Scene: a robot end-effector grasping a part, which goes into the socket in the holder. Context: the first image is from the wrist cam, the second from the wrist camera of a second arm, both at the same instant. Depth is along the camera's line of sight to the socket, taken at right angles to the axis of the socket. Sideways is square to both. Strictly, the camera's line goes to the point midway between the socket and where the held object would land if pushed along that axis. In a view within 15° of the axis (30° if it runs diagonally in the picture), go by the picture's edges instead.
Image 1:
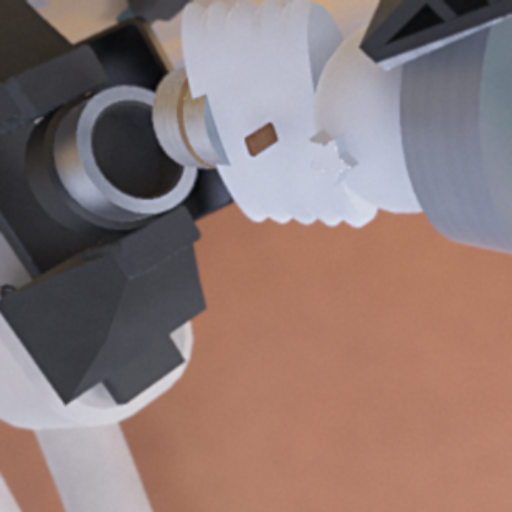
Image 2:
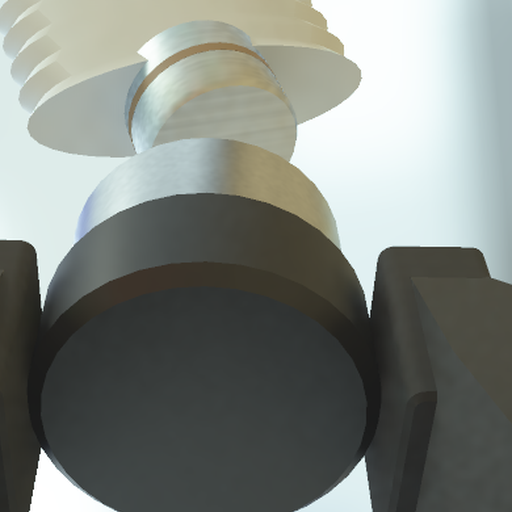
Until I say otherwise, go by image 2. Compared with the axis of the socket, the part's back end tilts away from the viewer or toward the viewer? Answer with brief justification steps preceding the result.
Tip at [223, 152]
30 mm back along its center line: [158, 19]
If it were straight, that would be at [223, 47]
The difference has a component of 33.3 px toward the viewer
At about 7.15 px/mm, that's 33.3 / 7.15 = 4.7 mm
Its back end leans asin(4.7 / 30) = 9° that way, so its tip points away from the viewer
Final answer: Toward
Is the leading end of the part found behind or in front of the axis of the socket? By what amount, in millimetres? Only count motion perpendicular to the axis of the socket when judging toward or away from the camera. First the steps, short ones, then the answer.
Tip at [223, 152], socket at [205, 258]
Gap along the axis ≈ 23.0 mm
Pushed straight in, it lands at [223, 263]
Its miss has a component of 5.1 px away from the viewer
Scale that way ≈ 8.42 px/mm
Offset = 5.1 / 8.42 = 0.6 mm
Final answer: 0.6 mm behind
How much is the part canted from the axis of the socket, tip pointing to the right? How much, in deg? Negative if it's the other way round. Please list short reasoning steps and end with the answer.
Tip at [223, 152]
30 mm back along its center line: [158, 19]
If it were straight, that would be at [223, 47]
The difference has a component of 64.7 px to the left
At about 7.41 px/mm, that's 64.7 / 7.41 = 8.7 mm
Its back end leans asin(8.7 / 30) = 17° that way, so its tip points to the right
Final answer: 17
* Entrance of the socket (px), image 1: [139, 150]
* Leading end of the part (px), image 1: [188, 118]
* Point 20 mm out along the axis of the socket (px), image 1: [187, 128]
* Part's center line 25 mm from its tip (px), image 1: [290, 117]
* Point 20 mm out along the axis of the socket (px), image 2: [207, 160]
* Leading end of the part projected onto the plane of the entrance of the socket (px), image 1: [132, 143]
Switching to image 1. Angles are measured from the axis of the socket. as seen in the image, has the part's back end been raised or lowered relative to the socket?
it's been lowered.
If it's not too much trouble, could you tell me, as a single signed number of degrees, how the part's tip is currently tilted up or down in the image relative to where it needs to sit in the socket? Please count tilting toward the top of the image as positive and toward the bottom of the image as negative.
+17°
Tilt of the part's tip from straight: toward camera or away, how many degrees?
Toward, 10°
